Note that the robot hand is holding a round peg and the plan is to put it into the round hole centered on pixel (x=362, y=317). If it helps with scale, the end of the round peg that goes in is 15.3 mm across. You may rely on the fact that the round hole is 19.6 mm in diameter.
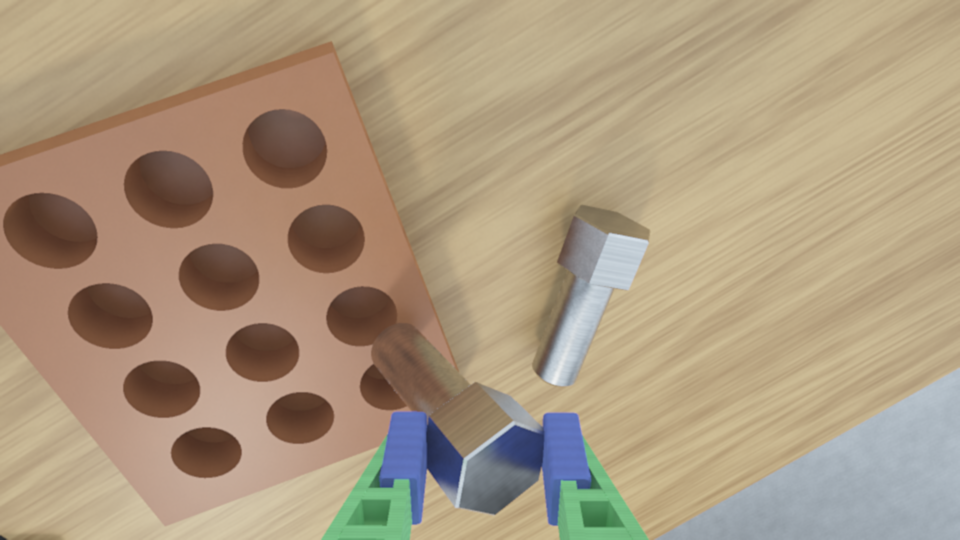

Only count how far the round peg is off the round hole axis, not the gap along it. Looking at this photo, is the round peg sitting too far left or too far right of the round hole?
It's sitting too far right.

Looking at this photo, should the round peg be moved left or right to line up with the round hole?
It should be moved left.

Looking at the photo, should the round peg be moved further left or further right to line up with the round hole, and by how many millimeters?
Further left, 7.6 mm

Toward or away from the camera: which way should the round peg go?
Toward the camera

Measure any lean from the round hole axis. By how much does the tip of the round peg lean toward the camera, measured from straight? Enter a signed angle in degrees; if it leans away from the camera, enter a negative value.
1.6°

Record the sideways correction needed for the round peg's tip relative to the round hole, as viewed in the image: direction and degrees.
Right, 19.4°

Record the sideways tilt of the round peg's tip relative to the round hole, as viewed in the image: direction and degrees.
Left, 19.4°

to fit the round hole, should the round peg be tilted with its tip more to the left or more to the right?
right
